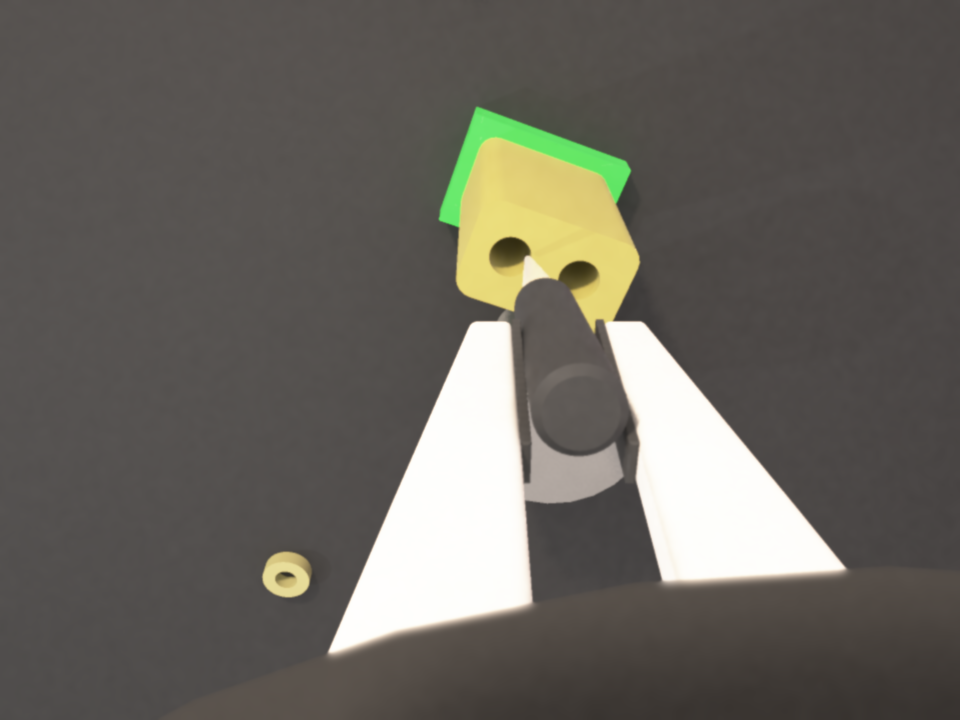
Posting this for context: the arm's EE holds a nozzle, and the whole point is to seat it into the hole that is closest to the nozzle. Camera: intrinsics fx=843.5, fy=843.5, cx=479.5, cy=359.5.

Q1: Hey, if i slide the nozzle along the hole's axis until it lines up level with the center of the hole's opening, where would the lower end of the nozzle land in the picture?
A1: [527, 257]

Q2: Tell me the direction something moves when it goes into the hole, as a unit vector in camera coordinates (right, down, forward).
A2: [0.00, -0.48, 0.88]

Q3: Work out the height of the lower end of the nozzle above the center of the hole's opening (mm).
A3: 1.2 mm

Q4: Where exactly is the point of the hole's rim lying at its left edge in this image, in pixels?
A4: [489, 259]

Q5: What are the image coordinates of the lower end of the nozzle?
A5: [528, 259]

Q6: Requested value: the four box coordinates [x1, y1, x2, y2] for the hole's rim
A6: [488, 236, 531, 276]

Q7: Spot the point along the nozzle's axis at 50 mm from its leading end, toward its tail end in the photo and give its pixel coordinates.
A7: [543, 303]

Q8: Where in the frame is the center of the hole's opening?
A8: [510, 256]

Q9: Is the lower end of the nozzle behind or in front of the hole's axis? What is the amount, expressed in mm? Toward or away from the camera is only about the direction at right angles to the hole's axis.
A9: behind, 0.5 mm

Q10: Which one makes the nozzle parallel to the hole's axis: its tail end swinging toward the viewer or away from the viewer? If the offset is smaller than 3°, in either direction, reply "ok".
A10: away

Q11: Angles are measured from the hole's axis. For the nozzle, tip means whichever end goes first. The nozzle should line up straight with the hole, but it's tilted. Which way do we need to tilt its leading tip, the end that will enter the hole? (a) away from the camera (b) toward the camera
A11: b

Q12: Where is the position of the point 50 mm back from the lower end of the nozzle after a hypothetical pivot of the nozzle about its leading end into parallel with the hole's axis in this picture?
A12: [543, 370]

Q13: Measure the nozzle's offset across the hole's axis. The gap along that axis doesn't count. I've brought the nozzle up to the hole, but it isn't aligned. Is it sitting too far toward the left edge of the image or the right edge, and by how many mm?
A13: The right edge, 3.8 mm

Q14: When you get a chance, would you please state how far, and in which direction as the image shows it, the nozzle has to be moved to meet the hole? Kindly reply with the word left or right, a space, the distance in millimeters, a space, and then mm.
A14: left 3.8 mm
